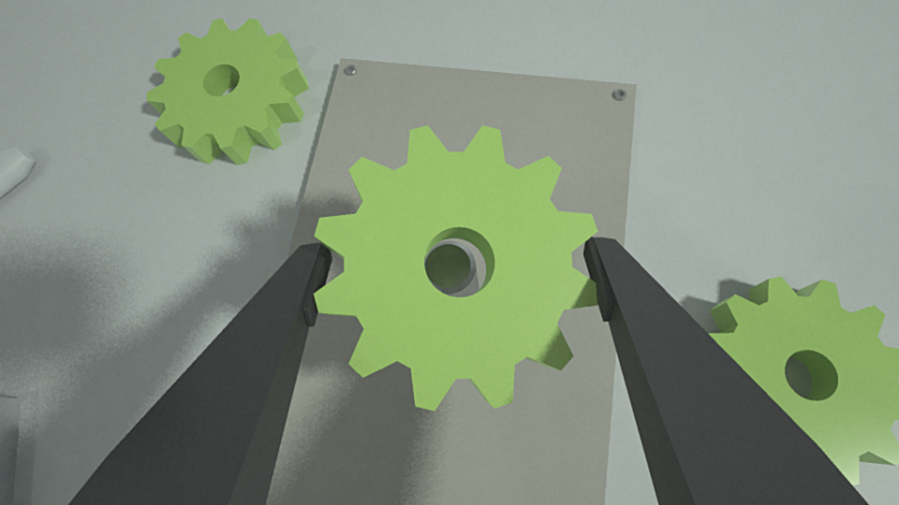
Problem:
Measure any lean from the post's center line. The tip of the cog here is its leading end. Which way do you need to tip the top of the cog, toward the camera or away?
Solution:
away
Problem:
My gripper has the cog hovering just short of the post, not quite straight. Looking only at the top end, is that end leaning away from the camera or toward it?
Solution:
Toward the camera.
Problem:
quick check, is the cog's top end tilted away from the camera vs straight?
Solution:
no
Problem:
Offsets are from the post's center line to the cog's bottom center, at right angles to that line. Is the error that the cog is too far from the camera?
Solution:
No
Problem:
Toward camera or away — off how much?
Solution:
5.0 mm toward the camera.
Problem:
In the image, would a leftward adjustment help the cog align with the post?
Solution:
Yes
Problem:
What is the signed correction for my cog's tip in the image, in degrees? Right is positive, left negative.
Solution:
6°
